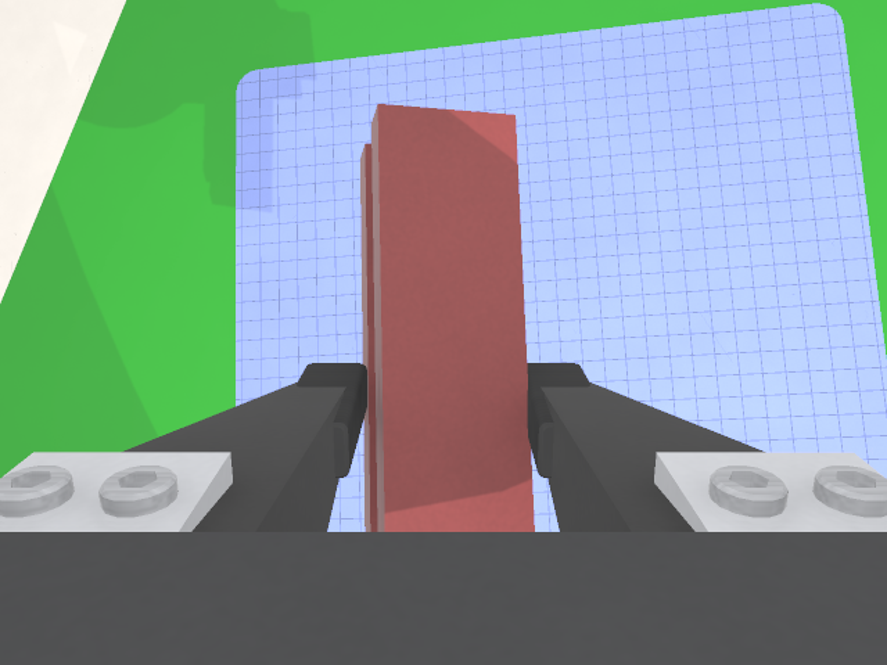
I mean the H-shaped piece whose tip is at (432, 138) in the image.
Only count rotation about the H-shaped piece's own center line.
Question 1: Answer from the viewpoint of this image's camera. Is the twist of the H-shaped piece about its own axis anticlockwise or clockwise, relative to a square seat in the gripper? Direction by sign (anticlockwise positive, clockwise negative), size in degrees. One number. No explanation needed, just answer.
-13

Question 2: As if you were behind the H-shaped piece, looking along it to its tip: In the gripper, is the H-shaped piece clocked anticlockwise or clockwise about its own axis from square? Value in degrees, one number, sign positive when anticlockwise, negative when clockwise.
-13
